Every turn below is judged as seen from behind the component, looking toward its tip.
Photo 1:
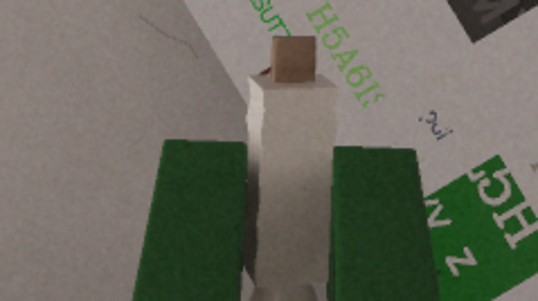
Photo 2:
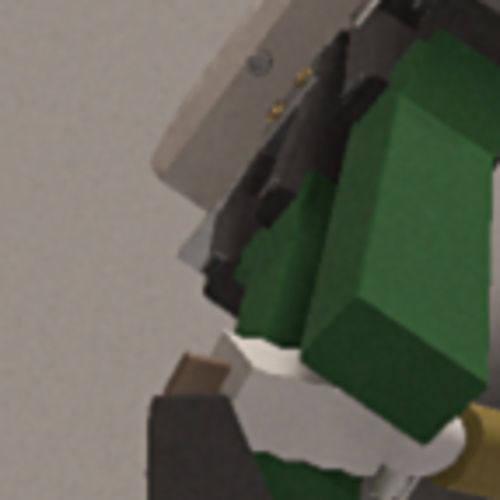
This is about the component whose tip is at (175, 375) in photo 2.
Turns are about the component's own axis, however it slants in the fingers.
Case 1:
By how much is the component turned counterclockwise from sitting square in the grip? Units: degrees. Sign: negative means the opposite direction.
-16

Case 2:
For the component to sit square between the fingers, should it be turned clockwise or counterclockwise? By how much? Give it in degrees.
16° counterclockwise
